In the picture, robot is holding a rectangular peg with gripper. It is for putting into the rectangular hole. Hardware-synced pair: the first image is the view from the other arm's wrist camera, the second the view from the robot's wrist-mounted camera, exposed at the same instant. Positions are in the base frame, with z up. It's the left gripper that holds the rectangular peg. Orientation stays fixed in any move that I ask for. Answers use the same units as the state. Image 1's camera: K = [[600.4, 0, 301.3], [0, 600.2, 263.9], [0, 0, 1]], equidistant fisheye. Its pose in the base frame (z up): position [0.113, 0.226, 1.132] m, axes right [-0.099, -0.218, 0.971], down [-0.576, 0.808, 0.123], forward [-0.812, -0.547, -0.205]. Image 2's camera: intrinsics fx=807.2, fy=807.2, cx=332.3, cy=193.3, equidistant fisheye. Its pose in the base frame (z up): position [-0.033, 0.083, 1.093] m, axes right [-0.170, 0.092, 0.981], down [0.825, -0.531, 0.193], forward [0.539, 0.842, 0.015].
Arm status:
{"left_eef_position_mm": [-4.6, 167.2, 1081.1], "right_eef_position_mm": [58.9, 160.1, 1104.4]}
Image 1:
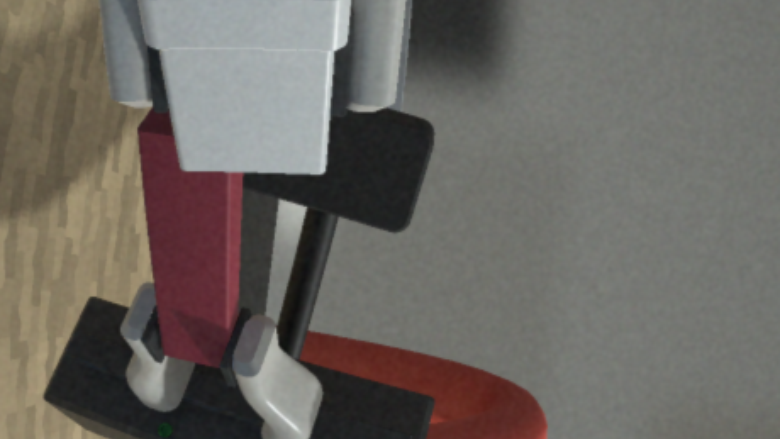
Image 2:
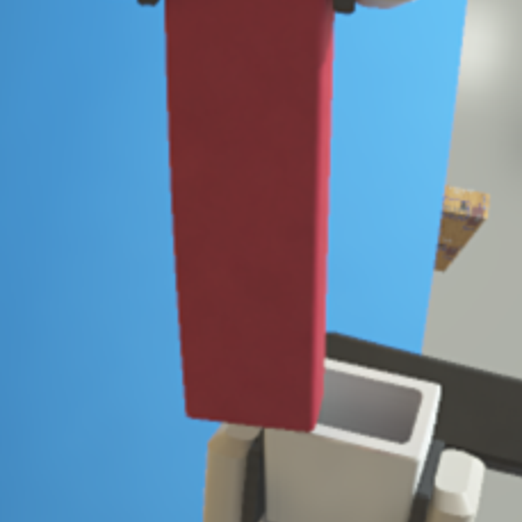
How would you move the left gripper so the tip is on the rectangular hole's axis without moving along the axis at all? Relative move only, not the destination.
[-1.6, 5.2, 13.0]

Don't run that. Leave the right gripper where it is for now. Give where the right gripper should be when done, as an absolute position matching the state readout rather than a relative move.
[58.9, 160.1, 1104.4]
